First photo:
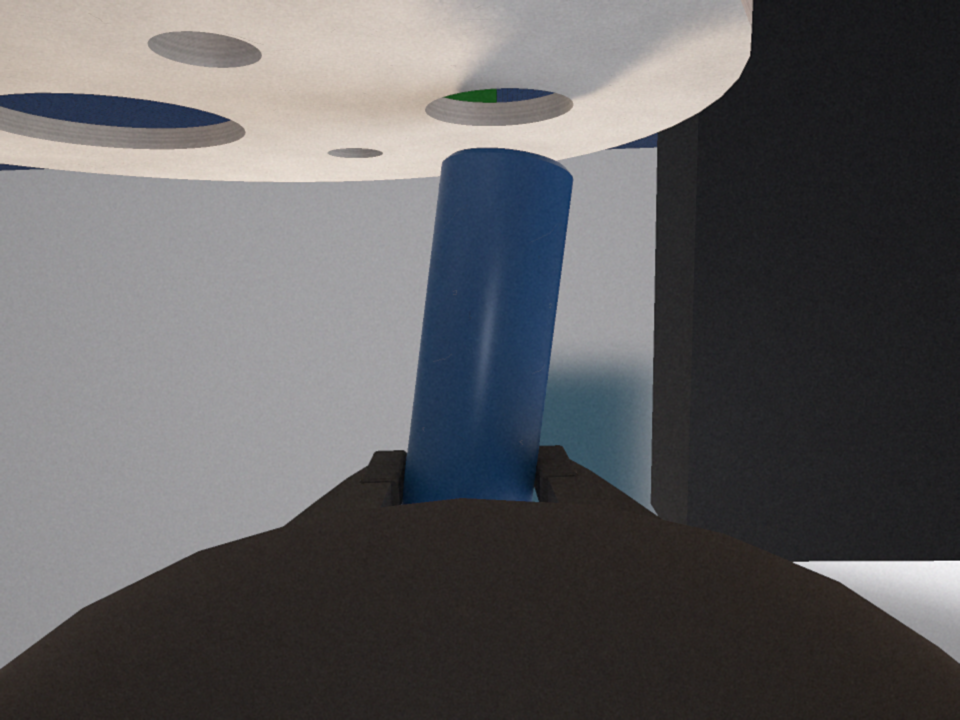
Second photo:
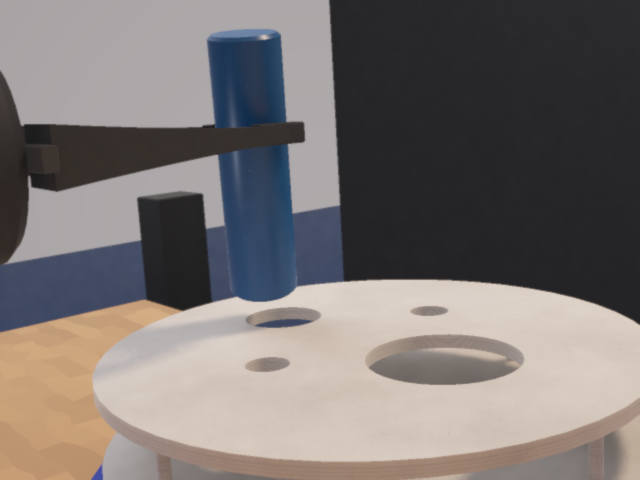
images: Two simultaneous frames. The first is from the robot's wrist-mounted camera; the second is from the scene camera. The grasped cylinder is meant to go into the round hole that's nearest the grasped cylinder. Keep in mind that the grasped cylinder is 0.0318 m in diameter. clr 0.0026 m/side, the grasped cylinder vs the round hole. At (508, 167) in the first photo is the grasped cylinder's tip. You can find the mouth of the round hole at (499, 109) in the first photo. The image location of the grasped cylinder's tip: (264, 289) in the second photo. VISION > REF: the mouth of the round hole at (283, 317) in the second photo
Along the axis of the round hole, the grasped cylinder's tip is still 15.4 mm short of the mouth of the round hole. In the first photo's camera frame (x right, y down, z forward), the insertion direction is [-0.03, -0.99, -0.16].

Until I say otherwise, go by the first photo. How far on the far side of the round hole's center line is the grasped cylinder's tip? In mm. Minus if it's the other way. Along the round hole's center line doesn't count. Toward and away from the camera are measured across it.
-8.9

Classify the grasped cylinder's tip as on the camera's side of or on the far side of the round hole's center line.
Camera's side

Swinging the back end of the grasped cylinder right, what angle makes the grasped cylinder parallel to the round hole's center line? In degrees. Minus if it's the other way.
8.2

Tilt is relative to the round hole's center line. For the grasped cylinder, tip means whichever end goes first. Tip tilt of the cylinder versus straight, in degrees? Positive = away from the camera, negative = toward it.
+6.8°

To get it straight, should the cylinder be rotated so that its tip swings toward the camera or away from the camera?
Toward the camera
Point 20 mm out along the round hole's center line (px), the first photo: (500, 191)
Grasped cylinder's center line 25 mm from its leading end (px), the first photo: (495, 270)
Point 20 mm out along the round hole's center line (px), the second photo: (280, 277)
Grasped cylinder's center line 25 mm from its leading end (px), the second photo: (260, 240)
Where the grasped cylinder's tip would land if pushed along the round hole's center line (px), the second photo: (266, 320)
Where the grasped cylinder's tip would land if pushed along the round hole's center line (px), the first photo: (506, 99)
